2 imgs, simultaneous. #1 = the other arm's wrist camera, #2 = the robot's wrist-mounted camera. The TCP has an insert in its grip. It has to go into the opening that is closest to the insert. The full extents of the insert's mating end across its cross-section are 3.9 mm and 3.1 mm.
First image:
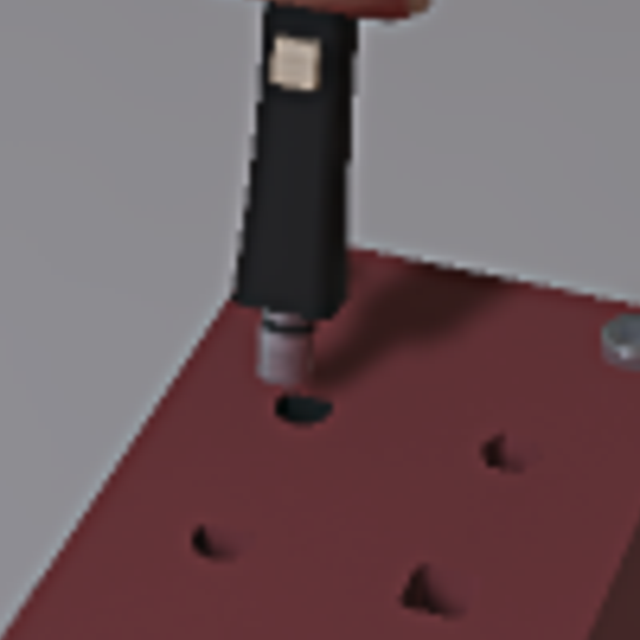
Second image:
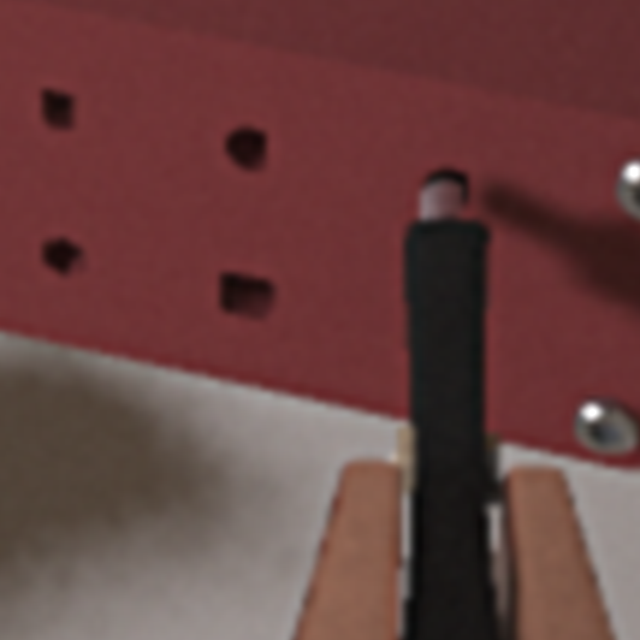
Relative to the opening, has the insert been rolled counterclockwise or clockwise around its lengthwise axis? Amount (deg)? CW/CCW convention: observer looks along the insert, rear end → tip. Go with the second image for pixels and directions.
Hard to tell from this view: somewhere between 23.0° clockwise and 7.0° counterclockwise. I'd look again from closer, or from another side.
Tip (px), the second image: [445, 198]
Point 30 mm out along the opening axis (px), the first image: [296, 40]
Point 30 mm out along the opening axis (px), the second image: [357, 500]
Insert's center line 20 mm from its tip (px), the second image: [447, 409]
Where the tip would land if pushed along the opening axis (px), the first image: [285, 403]
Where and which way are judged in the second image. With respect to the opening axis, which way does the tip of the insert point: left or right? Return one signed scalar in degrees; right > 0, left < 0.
-11.9
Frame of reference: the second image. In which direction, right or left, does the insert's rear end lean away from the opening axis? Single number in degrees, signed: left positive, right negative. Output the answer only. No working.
-11.9
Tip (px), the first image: [284, 374]
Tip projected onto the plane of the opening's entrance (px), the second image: [452, 176]
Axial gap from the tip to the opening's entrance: 0.26 cm
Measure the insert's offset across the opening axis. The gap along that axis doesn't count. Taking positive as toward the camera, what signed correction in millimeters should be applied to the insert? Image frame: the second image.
-1.4 mm
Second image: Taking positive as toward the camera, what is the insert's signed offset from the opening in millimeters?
+1.4 mm
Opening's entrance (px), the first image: [303, 407]
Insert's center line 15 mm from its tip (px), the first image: [299, 178]
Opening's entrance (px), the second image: [451, 190]
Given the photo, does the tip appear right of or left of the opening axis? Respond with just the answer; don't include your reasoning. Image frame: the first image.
Left
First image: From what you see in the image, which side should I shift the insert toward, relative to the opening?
The right
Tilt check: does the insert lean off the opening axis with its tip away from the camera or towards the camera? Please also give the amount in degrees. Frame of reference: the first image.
10.7° towards
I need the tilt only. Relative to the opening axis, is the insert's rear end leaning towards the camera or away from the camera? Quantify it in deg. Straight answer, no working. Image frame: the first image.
10.7° away
